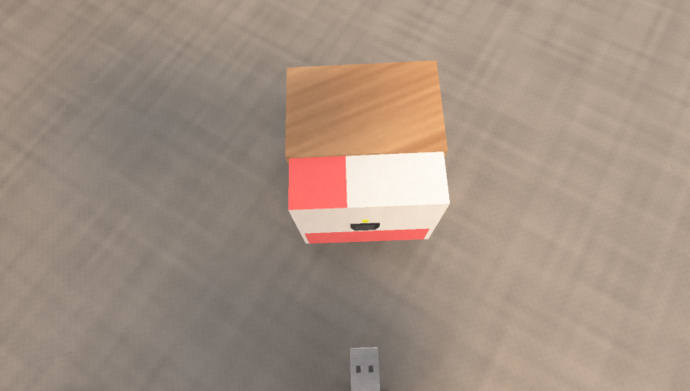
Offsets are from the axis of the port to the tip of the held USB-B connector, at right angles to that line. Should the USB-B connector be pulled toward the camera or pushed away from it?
pulled

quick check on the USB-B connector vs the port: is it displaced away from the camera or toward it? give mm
away from the camera, 12 mm

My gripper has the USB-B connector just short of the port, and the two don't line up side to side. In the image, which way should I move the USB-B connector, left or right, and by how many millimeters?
Right, 2 mm

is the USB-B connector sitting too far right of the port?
no
